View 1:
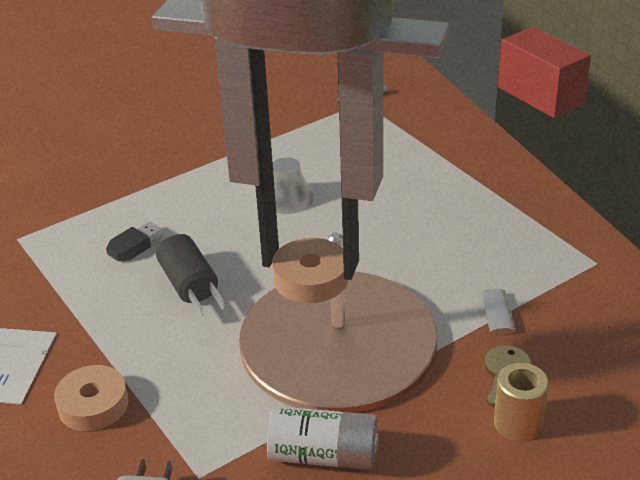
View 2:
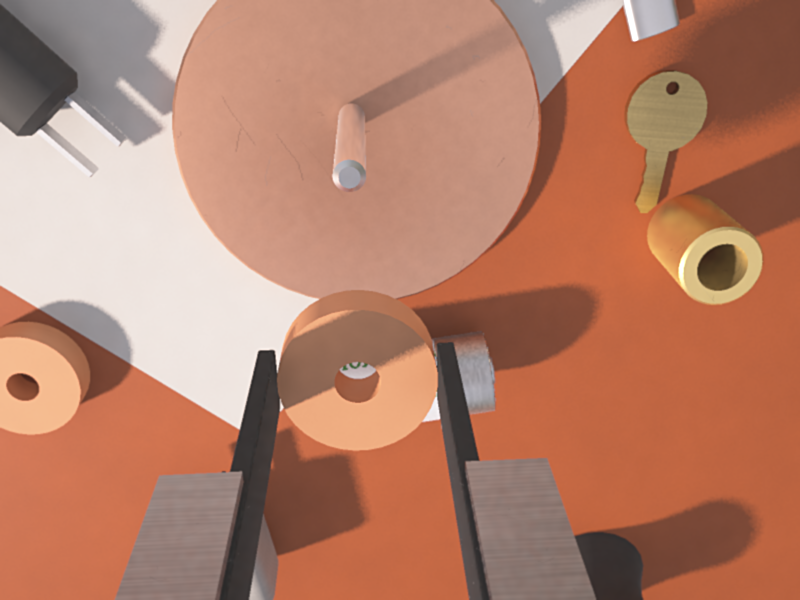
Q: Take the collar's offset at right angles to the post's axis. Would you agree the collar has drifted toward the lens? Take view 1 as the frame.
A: Yes
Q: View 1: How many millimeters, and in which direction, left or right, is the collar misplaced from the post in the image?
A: 12.7 mm, left
